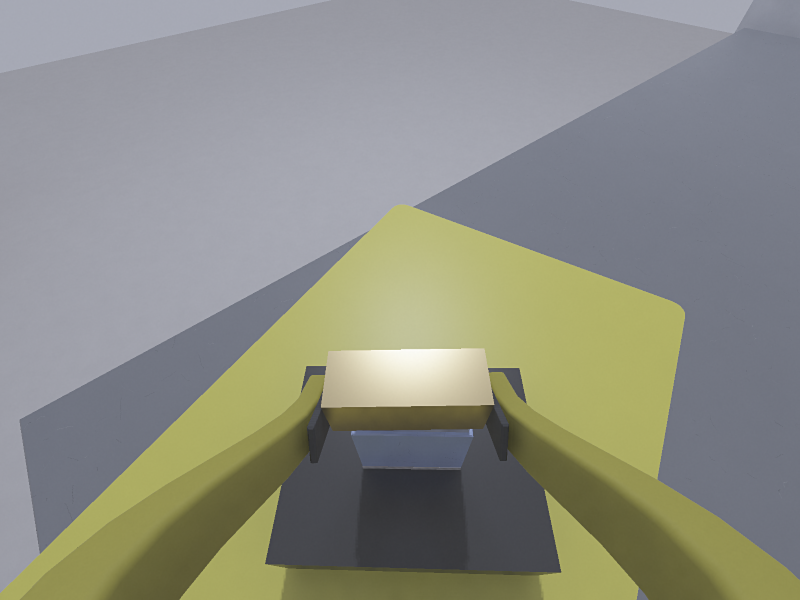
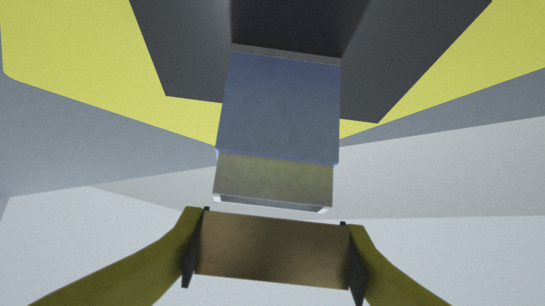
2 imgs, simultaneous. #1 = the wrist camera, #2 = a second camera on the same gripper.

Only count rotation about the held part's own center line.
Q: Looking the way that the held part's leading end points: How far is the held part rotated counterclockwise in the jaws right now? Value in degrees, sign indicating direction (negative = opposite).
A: 0
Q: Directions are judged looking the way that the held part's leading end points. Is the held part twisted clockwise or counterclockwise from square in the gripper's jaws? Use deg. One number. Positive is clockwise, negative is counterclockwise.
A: 0
